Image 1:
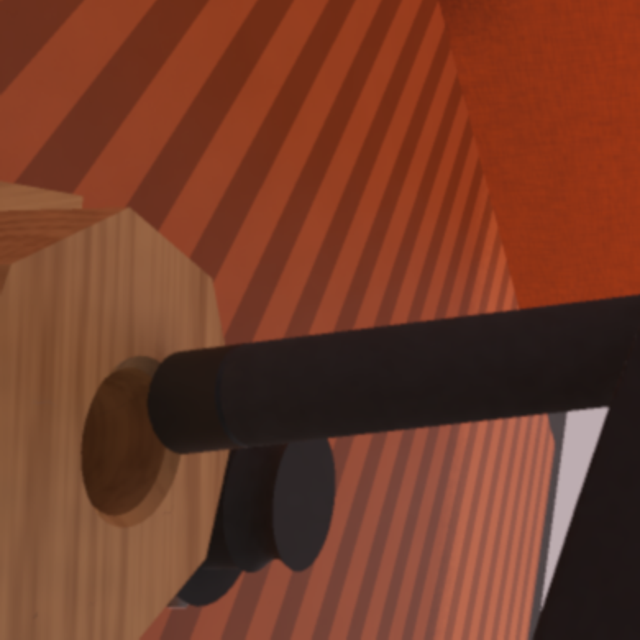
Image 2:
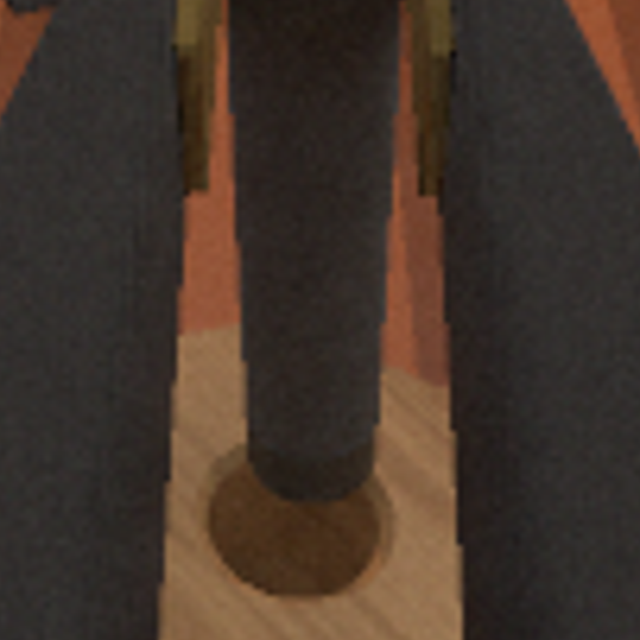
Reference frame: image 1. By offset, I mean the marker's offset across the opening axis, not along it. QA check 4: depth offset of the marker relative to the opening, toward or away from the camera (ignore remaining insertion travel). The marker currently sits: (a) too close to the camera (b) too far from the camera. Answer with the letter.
b
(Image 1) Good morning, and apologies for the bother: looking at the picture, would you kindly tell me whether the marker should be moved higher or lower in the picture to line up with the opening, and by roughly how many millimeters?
Lower, by 6 mm
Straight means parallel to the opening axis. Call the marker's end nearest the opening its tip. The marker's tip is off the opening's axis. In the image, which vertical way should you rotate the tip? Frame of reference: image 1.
Up
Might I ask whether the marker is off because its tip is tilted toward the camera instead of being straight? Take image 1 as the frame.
No
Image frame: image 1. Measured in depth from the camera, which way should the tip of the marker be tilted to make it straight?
Toward the camera
